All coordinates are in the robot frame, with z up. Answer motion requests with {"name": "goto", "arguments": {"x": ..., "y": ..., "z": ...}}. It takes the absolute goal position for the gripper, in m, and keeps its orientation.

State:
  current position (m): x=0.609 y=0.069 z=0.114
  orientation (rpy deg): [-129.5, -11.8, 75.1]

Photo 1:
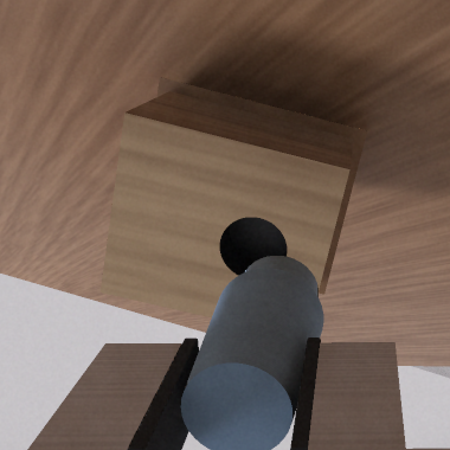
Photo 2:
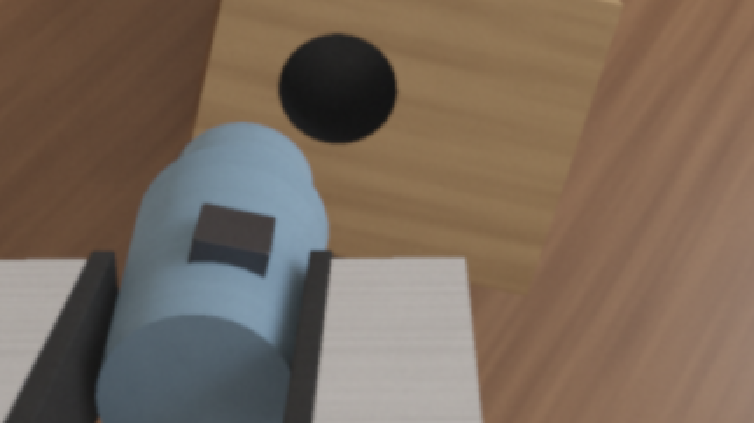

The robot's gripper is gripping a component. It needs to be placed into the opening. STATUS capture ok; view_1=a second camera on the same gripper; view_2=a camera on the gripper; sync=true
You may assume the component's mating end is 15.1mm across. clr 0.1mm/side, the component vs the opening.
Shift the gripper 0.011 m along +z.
{"name": "goto", "arguments": {"x": 0.609, "y": 0.069, "z": 0.125}}
